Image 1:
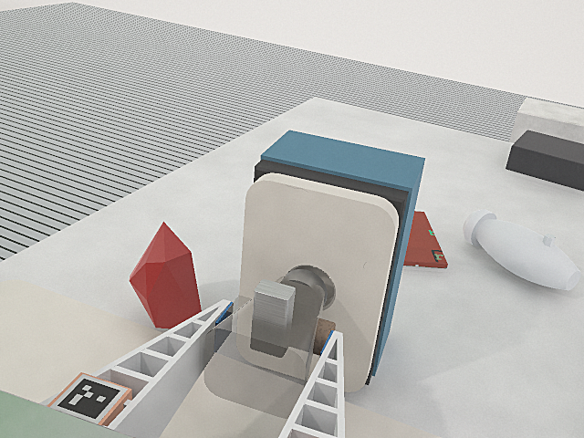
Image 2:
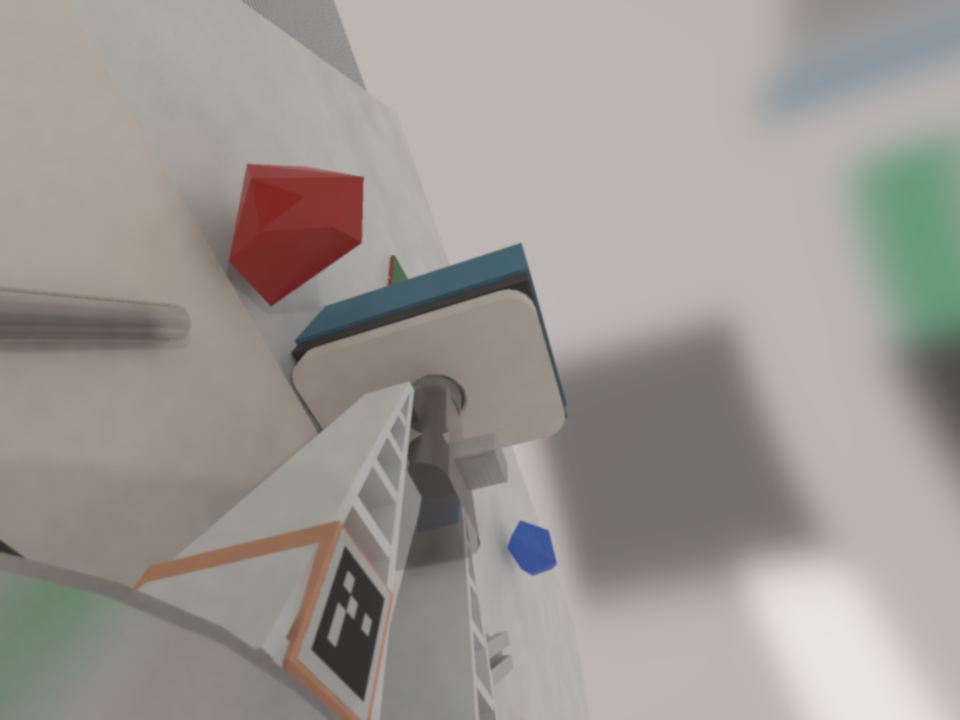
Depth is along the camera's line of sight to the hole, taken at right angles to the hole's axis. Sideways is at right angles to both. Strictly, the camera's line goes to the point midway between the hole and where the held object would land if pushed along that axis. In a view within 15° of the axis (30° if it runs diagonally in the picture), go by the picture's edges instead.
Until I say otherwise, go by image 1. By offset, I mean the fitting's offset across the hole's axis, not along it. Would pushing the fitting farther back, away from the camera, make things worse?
Yes
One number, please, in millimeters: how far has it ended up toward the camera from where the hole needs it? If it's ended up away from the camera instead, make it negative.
-0.9 mm
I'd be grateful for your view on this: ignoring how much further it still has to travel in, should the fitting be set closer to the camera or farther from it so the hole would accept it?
closer
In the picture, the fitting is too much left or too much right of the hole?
Too much left
